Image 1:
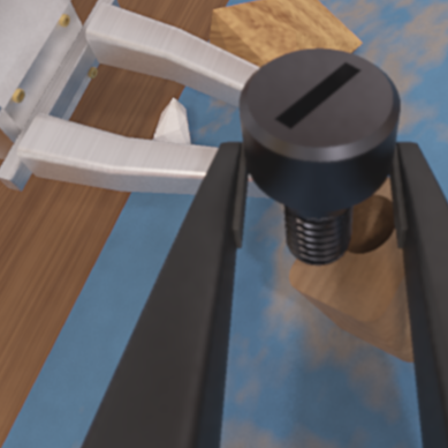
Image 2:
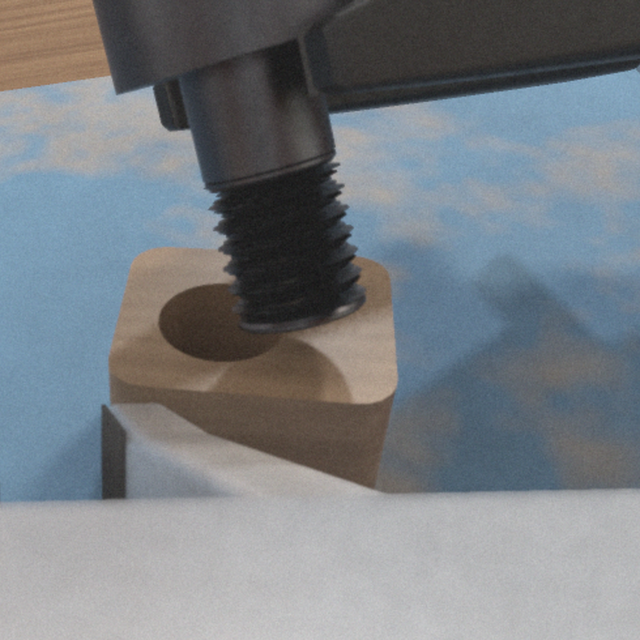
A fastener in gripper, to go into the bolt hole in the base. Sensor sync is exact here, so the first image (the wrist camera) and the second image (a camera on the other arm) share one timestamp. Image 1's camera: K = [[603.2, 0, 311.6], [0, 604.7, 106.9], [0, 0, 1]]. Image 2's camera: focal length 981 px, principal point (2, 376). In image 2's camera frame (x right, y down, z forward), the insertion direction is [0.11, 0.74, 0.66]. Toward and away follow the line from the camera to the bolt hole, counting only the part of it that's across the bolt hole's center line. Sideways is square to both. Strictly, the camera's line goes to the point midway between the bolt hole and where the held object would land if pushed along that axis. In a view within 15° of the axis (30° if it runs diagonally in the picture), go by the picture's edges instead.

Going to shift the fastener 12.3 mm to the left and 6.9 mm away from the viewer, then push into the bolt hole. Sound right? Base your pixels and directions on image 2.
No. Tilt the fastener's upper end 17° to the right and 25° toward the viewer, pivoting on its tip. Then make that move, and guide it straight in.
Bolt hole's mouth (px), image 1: (366, 223)
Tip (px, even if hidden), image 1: (318, 238)
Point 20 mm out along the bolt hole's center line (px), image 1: (335, 187)
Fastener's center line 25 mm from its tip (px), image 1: (318, 186)
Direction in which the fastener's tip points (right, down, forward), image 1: [0.00, 0.72, 0.69]
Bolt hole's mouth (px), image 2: (221, 320)
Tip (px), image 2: (301, 315)
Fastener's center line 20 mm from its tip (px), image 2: (273, 187)
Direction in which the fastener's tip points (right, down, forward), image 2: [0.28, 0.94, 0.22]
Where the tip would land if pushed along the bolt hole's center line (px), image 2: (296, 353)
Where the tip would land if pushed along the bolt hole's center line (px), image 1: (330, 251)
